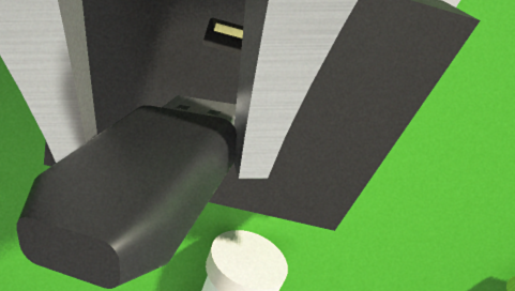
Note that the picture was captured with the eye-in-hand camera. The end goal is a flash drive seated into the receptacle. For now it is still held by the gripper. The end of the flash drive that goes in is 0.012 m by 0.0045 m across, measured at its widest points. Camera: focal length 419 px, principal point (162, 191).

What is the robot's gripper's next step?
Tilt the flash drive's tail end 18.2 deg right and 12.0 deg to the far side, pivoting on its tip. Roll it 14.0 deg clockwise, as seen from its tail end. Move the flash drive 7 mm right and 8 mm to the near side. Then push it straight in.
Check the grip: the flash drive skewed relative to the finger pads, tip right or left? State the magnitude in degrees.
Right, 23.2 deg
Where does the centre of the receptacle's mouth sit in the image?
(239, 40)
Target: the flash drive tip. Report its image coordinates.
(208, 112)
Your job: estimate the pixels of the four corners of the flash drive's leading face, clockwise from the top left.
(177, 94), (243, 105), (240, 130), (176, 118)
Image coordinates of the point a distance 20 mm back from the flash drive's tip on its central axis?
(162, 157)
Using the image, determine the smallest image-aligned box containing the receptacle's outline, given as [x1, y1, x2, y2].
[201, 16, 277, 61]
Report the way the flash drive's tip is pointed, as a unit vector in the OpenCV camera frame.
[0.40, -0.46, 0.79]
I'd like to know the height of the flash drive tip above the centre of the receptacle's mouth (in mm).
11 mm
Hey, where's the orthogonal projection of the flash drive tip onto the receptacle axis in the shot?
(245, 62)
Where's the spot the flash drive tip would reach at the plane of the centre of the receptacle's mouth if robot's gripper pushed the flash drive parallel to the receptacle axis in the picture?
(206, 86)
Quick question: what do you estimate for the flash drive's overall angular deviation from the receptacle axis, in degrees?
21.7 deg
